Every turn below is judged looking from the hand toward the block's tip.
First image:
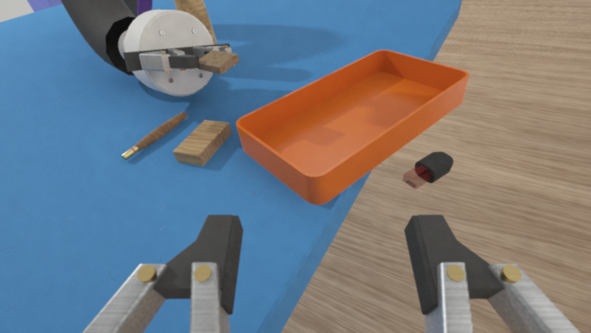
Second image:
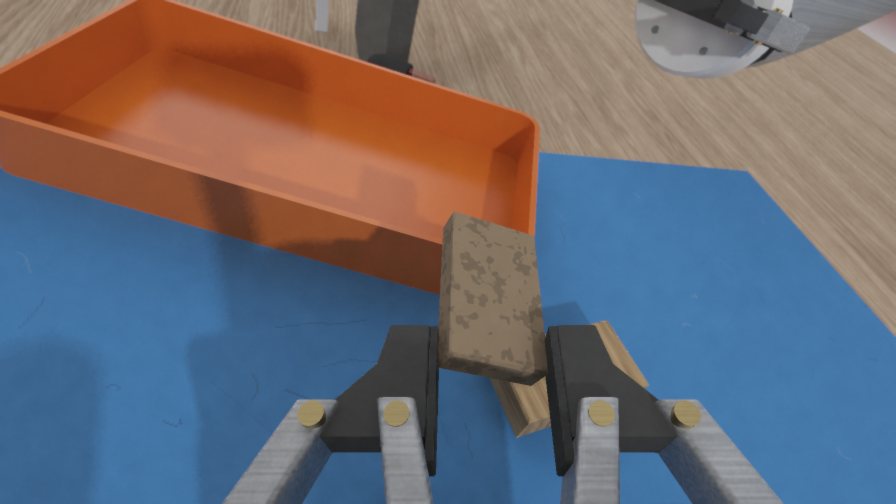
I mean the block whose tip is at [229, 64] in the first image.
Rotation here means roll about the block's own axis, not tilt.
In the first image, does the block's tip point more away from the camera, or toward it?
Toward

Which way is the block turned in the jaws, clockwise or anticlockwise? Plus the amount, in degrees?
Clockwise, 24 deg

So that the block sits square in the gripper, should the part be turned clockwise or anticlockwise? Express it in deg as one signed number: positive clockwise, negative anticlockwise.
-24
